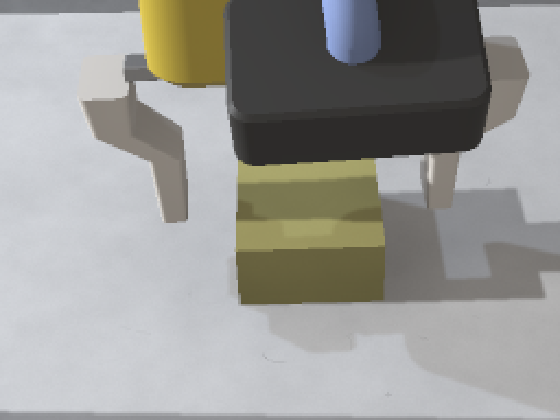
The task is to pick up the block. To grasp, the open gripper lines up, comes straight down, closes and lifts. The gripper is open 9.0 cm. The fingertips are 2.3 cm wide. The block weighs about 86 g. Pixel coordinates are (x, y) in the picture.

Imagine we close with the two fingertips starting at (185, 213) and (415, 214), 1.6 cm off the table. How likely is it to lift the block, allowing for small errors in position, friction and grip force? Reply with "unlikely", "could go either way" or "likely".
likely
